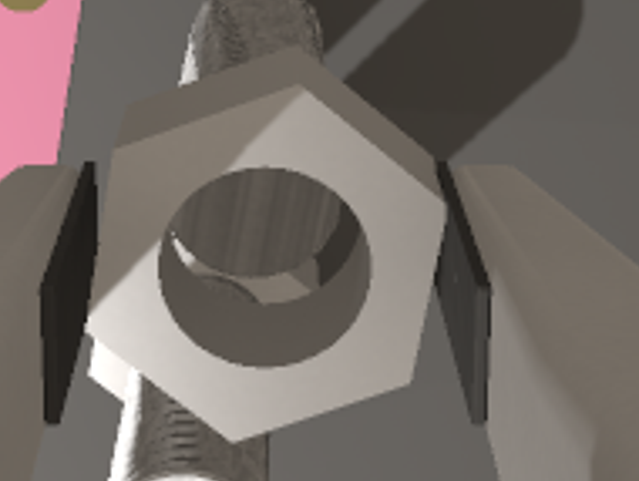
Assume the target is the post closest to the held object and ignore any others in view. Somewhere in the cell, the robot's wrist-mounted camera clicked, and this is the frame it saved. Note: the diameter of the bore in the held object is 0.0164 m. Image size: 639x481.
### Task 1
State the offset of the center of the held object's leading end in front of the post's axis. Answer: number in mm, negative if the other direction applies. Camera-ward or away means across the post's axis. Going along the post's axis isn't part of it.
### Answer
-0.1

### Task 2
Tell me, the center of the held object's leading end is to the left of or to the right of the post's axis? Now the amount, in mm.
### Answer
right, 1.1 mm

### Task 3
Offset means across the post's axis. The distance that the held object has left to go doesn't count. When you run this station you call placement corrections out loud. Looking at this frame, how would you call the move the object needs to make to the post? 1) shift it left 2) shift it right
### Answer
1

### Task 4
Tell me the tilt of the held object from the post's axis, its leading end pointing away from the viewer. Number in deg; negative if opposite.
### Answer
0

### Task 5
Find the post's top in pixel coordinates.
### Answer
(251, 196)

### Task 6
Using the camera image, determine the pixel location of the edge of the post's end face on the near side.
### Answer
(252, 115)

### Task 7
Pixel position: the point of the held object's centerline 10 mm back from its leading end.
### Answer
(264, 253)

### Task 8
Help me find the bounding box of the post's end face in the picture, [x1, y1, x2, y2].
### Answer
[168, 116, 335, 275]

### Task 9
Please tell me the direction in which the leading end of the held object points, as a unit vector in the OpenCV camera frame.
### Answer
[0.00, -0.28, 0.96]

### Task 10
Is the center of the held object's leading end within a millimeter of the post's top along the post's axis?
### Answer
no

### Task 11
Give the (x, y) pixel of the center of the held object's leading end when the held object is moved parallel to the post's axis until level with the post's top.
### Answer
(264, 198)
